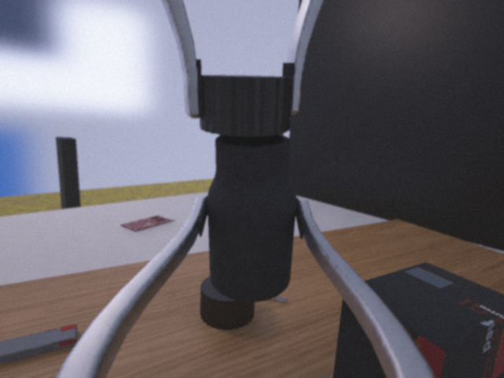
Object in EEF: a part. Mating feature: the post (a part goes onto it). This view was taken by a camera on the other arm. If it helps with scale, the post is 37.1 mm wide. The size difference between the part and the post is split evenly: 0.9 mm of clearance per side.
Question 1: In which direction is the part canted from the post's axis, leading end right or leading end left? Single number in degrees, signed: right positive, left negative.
0
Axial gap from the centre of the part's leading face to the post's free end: 5.1 mm
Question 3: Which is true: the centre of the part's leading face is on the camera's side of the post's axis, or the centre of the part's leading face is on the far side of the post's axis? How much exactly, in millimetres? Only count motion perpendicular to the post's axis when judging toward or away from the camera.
Unclear from this view: probably between 5.0 mm to the camera's side and 6.0 mm to the far side. A closer look or another angle would help.
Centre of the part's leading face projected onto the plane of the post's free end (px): (244, 138)
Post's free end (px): (253, 138)
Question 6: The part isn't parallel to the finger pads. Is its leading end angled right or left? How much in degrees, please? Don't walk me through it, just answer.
0°
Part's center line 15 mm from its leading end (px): (245, 95)
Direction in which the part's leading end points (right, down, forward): [-0.02, 0.93, 0.36]
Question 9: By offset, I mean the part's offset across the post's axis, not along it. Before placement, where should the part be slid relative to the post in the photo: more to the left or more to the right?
It should be slid more to the right.
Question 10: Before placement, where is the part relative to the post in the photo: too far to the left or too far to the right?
It's too far to the left.
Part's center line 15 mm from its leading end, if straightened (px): (245, 95)
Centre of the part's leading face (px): (245, 127)
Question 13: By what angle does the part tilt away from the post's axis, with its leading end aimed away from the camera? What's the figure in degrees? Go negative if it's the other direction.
0
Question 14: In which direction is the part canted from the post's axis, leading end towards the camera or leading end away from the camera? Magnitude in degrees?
0°
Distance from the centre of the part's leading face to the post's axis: 4.2 mm
